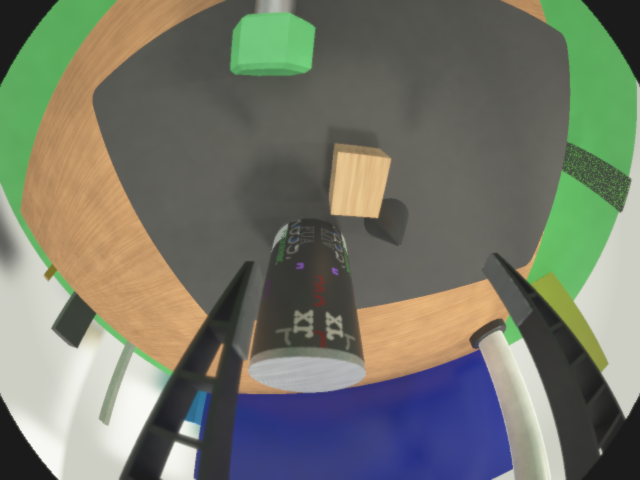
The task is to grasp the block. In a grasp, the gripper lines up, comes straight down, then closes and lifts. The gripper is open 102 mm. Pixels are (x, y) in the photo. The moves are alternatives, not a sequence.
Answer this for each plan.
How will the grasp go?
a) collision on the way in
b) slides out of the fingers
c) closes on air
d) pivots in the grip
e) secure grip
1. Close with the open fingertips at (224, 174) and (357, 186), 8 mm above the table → a
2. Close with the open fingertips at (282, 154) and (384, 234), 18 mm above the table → a
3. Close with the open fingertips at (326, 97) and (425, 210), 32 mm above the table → c
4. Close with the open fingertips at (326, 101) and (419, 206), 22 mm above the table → b
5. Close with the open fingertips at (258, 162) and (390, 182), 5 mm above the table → e
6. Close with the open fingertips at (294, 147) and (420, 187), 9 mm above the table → e
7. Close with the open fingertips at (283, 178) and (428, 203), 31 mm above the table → c
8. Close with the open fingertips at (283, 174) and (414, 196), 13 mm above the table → e
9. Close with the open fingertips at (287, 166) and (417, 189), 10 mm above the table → e
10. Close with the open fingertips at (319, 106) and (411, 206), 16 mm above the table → b
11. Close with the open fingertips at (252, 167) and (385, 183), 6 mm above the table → e
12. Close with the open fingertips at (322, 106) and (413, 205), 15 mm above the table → b
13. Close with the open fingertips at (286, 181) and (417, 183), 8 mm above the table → e
